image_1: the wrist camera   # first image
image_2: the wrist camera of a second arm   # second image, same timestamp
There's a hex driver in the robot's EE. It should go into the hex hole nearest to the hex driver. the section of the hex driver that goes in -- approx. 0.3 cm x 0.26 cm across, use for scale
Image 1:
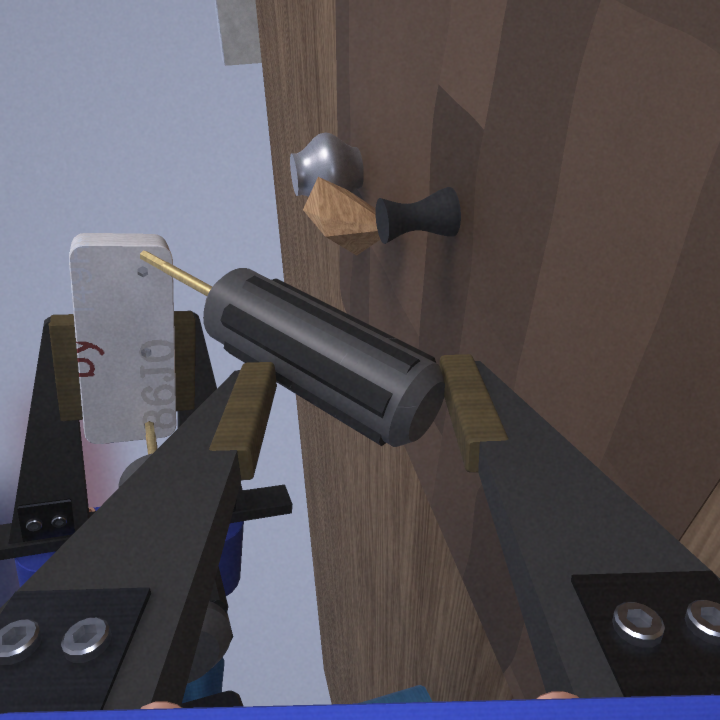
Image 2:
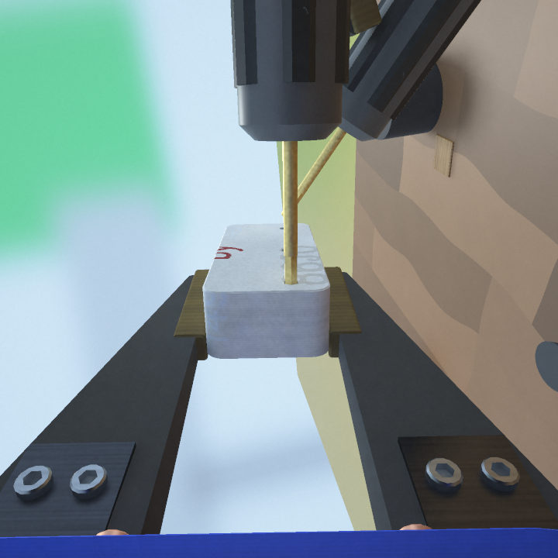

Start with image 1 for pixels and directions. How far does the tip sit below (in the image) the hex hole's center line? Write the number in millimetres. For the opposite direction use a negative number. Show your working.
Tip at (143, 254), hex hole at (142, 271)
Gap along the axis ≈ 2.9 mm
Pushed straight in, it lands at (142, 252)
Its miss has a component of 19.2 px up in the image
Scale that way ≈ 3.34 px/mm
Offset = 19.2 / 3.34 = 5.7 mm
Answer: -5.7
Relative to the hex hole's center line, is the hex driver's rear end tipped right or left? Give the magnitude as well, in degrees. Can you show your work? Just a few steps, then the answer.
Tip at (143, 254)
50 mm back along its center line: (268, 324)
If it were straight, that would be at (157, 310)
The difference has a component of 114.1 px right
At about 4.33 px/mm, that's 114.1 / 4.33 = 26.4 mm
Its rear end leans asin(26.4 / 50) = 32° that way, so its tip points left
Answer: Right, 32°
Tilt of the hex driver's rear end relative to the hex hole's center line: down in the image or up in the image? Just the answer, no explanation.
Down
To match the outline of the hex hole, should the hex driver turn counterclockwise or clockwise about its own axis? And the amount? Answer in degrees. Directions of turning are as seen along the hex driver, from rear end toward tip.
Clockwise, 5°
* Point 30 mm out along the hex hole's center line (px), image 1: (149, 303)
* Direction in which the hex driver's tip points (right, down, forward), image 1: [-0.79, -0.42, 0.45]
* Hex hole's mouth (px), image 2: (284, 228)
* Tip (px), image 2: (284, 216)
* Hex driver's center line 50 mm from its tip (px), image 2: (375, 81)
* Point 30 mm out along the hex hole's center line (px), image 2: (283, 133)
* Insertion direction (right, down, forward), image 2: [0.02, 0.95, 0.33]
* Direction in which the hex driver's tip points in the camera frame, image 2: [-0.53, 0.74, 0.41]
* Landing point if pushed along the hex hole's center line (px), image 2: (284, 224)
